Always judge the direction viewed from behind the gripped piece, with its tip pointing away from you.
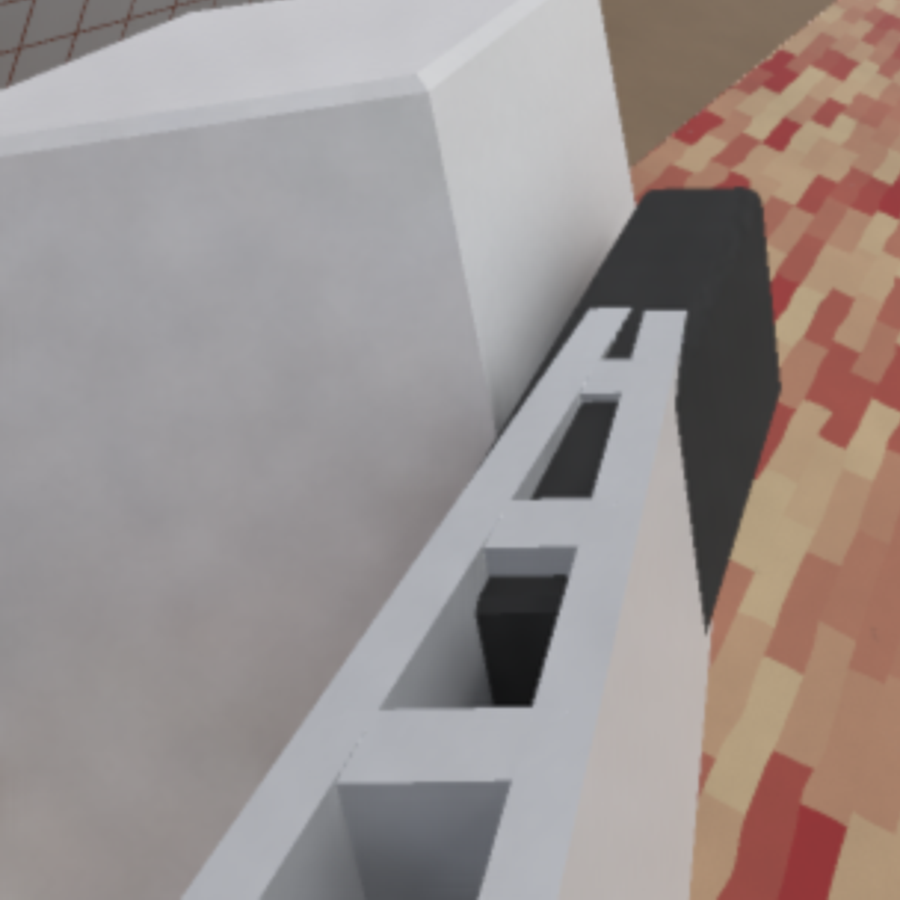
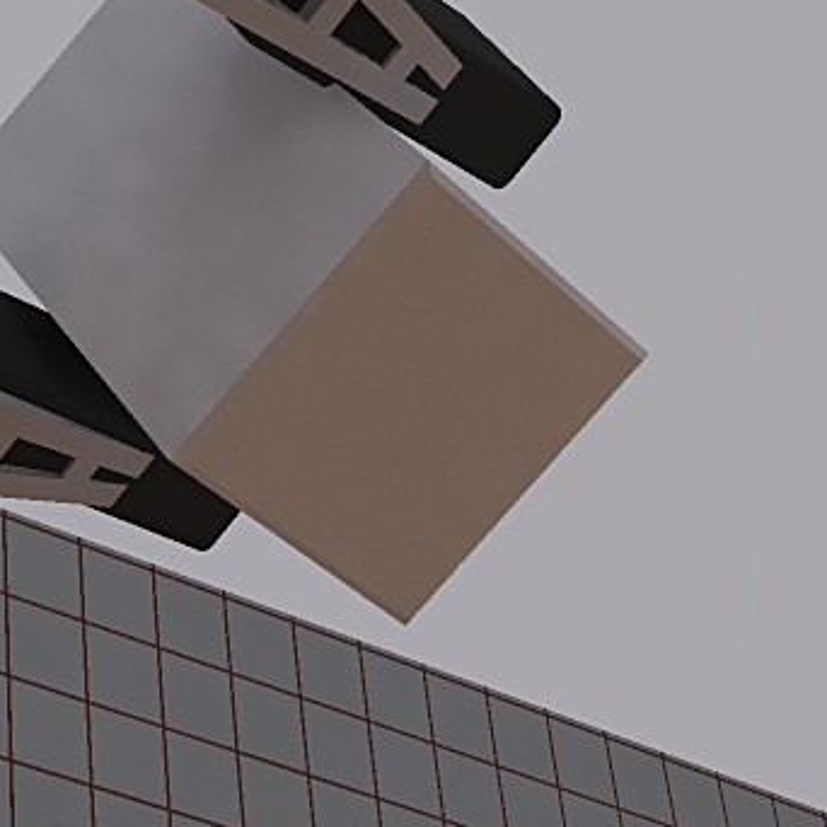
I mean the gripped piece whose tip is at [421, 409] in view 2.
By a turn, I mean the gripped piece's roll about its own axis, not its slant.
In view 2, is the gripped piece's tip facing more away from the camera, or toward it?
toward
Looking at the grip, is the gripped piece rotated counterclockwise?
yes
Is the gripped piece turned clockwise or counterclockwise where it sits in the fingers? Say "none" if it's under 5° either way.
counterclockwise
